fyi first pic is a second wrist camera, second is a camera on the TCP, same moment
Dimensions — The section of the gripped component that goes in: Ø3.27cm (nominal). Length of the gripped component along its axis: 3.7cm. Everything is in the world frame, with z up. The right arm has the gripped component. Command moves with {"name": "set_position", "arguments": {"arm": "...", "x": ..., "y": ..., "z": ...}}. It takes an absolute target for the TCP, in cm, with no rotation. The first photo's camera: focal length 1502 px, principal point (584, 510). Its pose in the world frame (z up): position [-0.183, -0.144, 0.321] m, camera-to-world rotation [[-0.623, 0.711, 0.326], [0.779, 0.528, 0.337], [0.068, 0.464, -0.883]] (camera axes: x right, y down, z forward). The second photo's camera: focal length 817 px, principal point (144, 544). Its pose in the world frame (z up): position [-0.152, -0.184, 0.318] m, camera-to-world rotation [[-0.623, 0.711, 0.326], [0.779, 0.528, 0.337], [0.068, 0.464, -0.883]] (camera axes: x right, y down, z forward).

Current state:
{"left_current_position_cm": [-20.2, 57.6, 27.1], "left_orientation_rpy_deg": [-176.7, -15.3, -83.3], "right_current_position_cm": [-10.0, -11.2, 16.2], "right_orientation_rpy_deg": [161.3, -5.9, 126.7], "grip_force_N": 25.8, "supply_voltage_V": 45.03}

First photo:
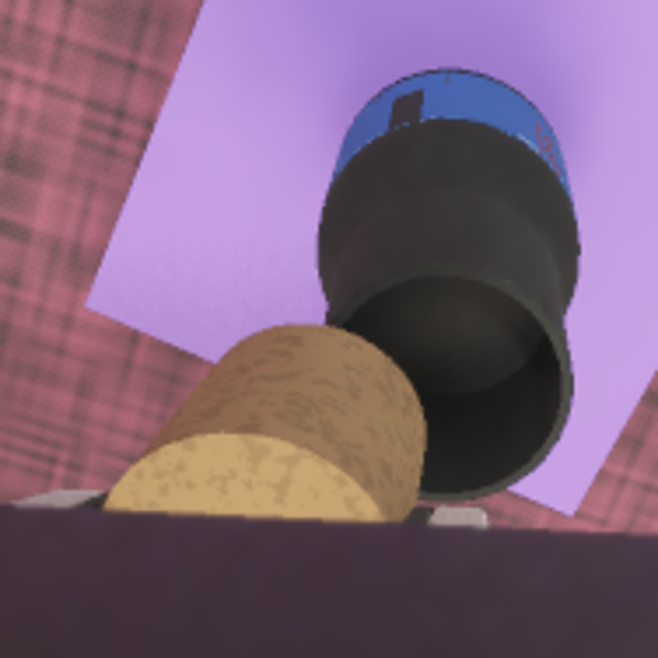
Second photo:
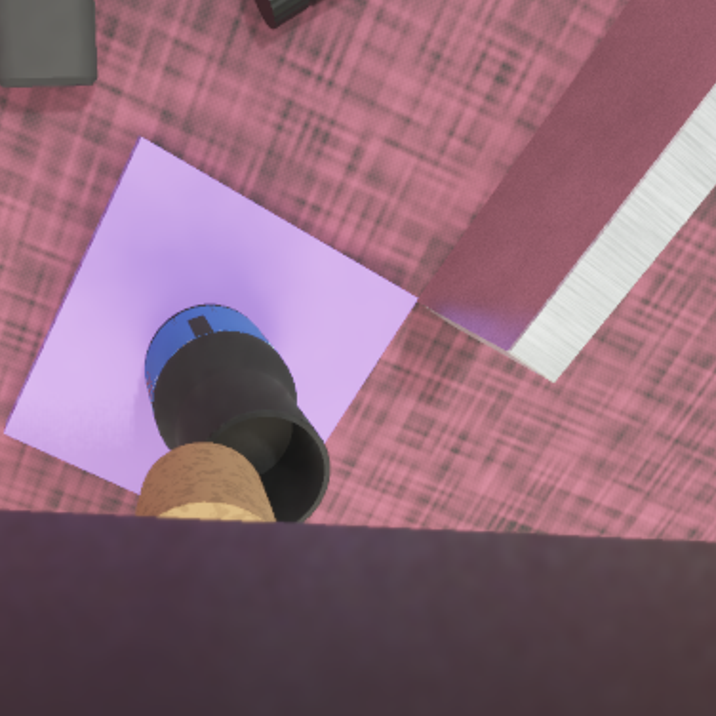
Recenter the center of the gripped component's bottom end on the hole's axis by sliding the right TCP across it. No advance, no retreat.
{"name": "set_position", "arguments": {"arm": "right", "x": -11.1, "y": -9.8, "z": 16.2}}
